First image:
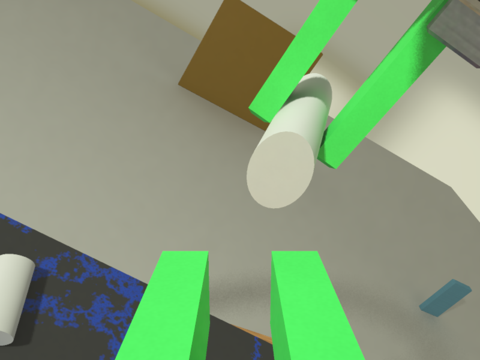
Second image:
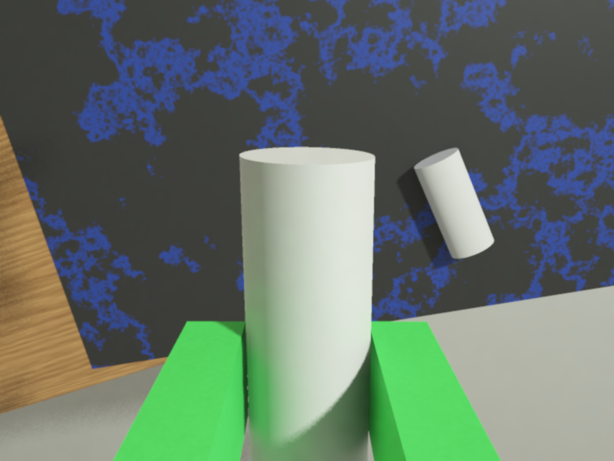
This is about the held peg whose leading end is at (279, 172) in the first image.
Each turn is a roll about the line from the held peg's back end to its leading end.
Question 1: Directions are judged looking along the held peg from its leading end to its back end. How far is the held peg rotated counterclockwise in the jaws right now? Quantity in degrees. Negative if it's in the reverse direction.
12
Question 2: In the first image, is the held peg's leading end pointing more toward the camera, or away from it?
toward
